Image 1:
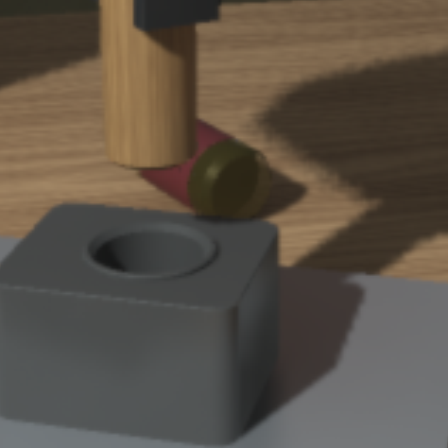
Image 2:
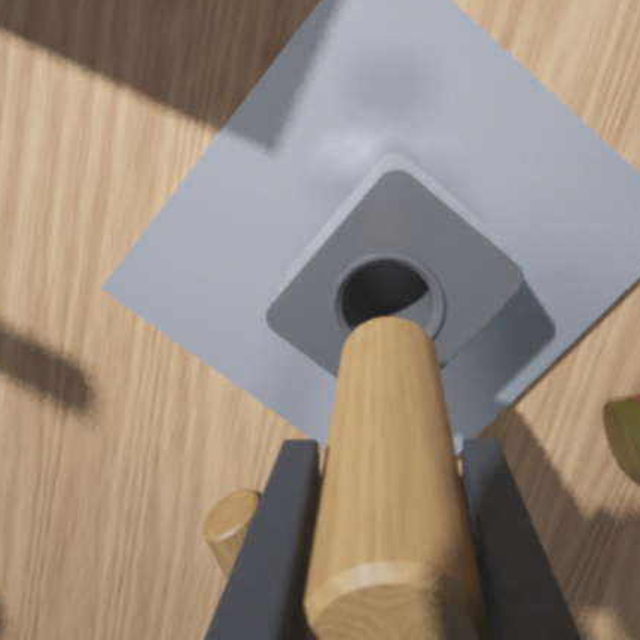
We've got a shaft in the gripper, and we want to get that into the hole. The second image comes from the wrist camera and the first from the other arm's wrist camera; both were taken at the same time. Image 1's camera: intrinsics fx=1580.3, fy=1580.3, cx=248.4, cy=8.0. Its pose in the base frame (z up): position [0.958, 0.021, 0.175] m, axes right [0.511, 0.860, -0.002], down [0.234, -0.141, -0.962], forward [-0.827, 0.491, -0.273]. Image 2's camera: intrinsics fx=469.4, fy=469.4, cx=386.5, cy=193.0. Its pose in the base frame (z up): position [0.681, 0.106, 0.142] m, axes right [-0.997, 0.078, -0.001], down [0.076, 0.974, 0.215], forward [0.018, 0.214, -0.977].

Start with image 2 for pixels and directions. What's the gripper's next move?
It's lined up and straight, so guide it straight in.
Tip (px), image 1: (151, 155)
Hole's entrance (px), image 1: (149, 246)
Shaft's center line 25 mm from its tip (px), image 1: (148, 39)
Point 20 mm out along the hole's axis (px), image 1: (147, 157)
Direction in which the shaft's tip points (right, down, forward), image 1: [0.00, 0.96, 0.27]
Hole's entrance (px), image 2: (387, 308)
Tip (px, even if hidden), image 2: (389, 357)
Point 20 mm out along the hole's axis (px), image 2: (387, 353)
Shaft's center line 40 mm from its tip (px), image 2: (391, 544)
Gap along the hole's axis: 20.1 mm
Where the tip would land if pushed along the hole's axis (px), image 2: (389, 312)
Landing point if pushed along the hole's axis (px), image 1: (153, 245)

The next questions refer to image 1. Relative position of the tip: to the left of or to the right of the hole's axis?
Right

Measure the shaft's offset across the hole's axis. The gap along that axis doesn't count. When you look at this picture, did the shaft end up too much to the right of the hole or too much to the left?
right
